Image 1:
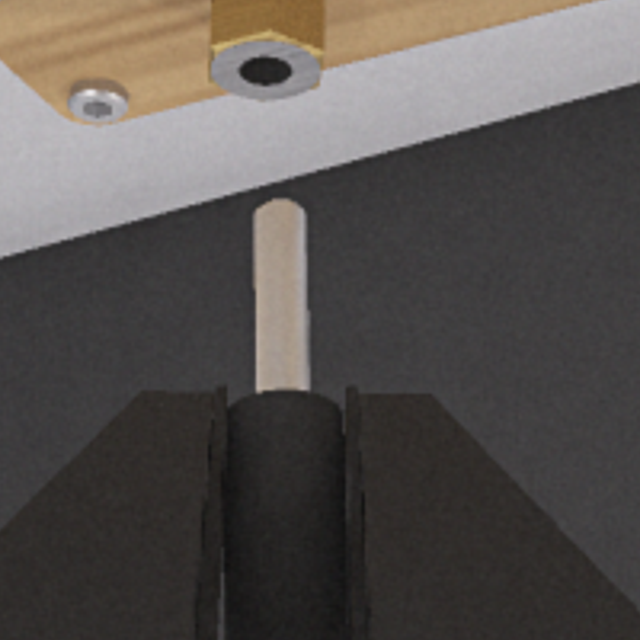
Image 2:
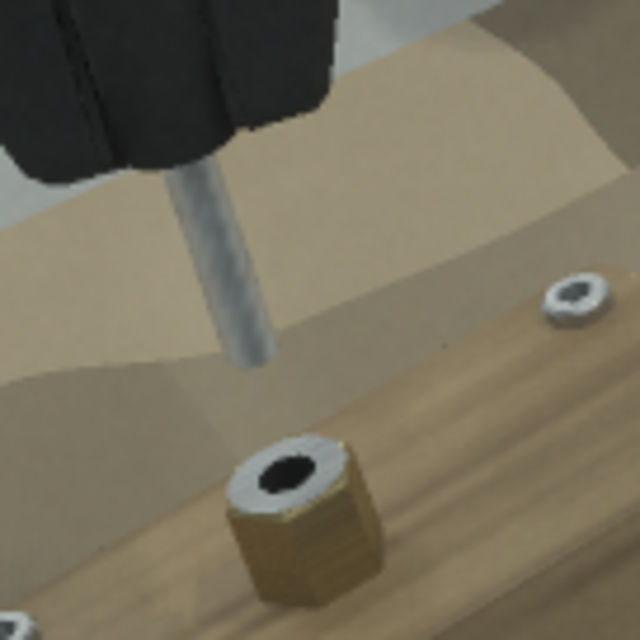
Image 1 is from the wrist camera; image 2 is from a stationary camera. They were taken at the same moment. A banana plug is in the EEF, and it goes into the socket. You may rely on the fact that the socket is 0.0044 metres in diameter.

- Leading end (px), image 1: [279, 209]
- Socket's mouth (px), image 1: [265, 70]
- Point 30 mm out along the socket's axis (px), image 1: [258, 418]
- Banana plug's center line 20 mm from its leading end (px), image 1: [284, 441]
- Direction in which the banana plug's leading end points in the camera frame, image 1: [-0.02, -0.79, 0.62]
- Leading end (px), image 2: [254, 359]
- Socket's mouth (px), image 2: [286, 474]
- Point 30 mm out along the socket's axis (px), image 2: [153, 133]
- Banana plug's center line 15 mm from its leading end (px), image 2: [193, 176]
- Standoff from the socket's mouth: 11.5 mm
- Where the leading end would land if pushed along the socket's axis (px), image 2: [304, 487]
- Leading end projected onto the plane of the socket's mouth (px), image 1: [281, 86]

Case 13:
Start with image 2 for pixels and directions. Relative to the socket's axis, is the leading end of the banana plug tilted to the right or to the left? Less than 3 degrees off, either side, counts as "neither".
neither

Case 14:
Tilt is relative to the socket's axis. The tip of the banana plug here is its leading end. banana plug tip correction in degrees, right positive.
2.4

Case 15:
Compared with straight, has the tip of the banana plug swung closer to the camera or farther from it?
closer

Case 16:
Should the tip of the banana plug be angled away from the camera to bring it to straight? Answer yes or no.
yes

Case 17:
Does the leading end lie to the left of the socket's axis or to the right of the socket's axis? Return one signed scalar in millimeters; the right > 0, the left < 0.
0.9

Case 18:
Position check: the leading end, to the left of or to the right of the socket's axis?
Right

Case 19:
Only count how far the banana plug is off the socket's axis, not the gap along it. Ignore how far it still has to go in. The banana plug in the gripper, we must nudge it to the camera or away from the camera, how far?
Away from the camera, 2.5 mm.

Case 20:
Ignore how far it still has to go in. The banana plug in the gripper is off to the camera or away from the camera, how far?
To the camera, 2.5 mm.
